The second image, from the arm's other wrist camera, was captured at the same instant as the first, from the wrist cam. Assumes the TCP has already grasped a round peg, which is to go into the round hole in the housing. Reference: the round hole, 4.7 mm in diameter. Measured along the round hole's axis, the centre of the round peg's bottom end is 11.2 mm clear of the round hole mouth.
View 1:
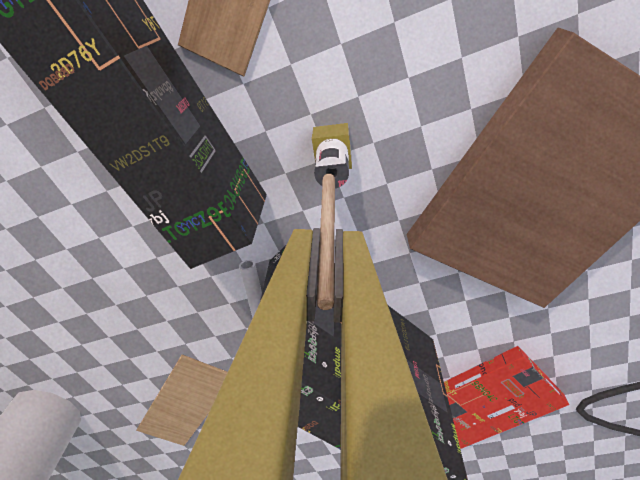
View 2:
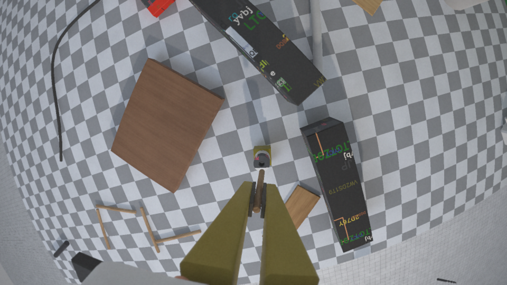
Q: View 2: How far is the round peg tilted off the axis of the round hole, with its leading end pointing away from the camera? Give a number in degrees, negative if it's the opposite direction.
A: 1
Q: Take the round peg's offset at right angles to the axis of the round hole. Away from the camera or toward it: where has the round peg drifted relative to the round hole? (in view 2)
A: Away from it
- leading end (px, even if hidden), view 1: (328, 178)
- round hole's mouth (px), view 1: (331, 173)
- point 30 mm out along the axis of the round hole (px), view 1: (330, 211)
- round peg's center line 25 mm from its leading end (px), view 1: (327, 214)
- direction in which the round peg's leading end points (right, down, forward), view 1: [0.02, -0.58, 0.81]
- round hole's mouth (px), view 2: (261, 163)
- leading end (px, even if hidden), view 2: (261, 171)
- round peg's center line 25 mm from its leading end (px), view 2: (260, 182)
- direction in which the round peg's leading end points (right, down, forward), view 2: [0.08, -0.19, 0.98]
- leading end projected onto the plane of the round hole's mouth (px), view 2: (262, 167)
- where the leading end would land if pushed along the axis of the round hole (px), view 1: (329, 166)
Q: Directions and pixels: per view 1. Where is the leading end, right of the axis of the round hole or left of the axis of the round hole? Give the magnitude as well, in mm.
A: 1.0 mm left
